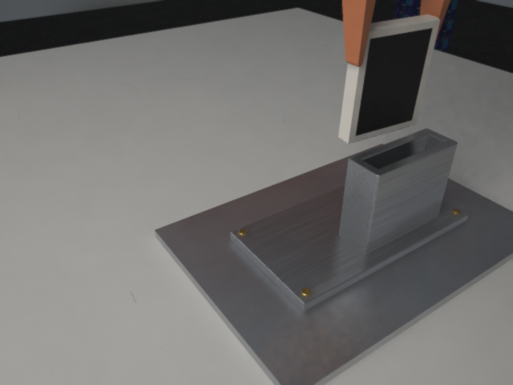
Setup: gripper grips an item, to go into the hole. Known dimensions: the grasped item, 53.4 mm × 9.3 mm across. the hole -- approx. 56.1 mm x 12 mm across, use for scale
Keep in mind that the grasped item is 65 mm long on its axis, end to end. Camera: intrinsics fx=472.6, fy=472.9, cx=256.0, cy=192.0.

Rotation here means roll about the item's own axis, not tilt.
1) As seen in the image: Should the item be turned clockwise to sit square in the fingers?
No
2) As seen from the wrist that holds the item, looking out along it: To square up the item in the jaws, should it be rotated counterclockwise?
Yes
